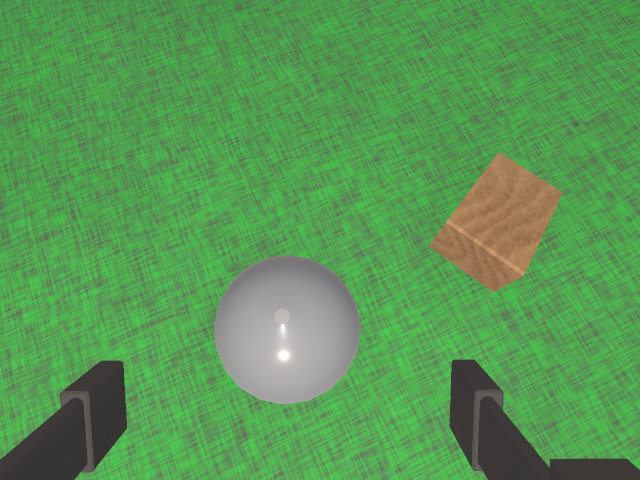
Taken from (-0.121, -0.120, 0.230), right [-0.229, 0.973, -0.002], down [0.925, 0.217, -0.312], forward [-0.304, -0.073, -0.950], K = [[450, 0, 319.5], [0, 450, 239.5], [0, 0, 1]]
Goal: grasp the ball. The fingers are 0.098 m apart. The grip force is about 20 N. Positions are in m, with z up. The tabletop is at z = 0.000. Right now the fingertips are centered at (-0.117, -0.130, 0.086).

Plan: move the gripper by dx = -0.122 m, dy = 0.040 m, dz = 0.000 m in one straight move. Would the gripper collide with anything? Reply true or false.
false

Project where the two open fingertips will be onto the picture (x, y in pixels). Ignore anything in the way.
(342, 88) and (601, 86)
